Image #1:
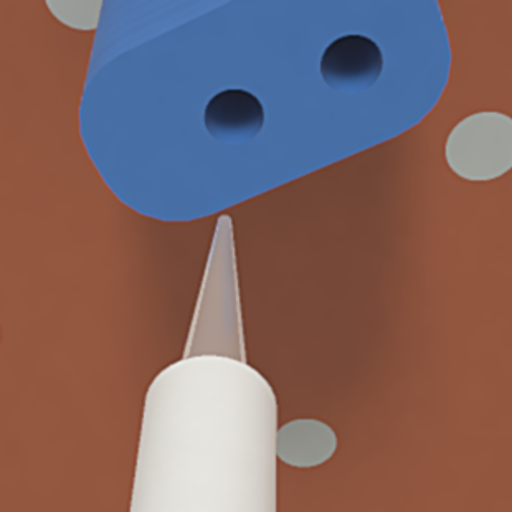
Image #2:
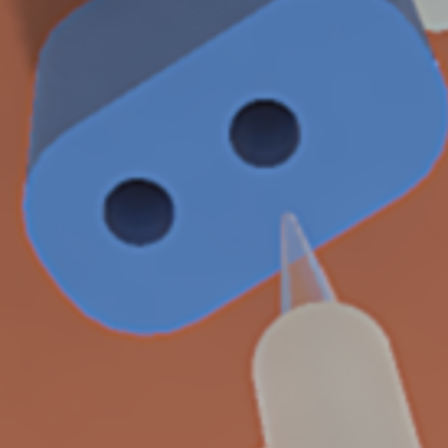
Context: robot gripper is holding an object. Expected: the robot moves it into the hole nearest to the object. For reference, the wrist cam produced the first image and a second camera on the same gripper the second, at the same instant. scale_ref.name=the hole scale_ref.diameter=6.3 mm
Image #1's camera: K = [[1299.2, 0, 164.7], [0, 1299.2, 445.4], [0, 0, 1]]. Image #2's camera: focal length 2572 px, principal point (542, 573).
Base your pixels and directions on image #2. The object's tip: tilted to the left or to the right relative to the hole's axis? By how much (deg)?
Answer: 1° left
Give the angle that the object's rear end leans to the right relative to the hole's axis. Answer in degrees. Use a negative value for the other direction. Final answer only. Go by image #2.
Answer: 1
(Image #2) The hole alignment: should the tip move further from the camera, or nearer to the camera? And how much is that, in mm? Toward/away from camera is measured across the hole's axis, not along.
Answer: 0.3 mm nearer
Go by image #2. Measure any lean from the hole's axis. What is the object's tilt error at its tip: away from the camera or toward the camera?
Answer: The tip is off by 2° toward the camera.
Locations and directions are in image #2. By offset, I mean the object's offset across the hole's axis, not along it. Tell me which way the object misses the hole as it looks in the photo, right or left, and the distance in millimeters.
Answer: Right, 0.7 millimeters
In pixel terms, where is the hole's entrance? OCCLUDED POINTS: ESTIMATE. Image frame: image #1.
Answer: (234, 116)
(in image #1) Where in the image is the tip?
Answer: (224, 220)
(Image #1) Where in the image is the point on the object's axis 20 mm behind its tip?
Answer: (215, 345)
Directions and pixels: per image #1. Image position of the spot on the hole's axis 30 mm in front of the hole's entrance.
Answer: (232, 275)
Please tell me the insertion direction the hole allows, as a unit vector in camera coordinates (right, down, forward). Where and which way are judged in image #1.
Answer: [0.05, -0.65, 0.76]
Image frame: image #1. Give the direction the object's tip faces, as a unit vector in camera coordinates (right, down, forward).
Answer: [0.07, -0.63, 0.77]
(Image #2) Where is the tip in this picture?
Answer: (288, 219)
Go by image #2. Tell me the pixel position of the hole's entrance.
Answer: (265, 133)
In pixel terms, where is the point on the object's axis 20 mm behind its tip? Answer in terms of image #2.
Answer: (311, 319)
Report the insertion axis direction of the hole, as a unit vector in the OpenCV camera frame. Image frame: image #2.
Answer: [-0.14, -0.46, 0.88]
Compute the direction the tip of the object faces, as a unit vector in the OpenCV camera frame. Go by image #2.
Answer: [-0.17, -0.48, 0.86]
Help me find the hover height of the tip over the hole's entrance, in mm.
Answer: 21.4
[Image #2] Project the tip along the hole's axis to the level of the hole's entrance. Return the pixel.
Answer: (273, 135)
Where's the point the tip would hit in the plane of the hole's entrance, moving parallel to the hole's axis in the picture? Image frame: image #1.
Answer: (227, 114)
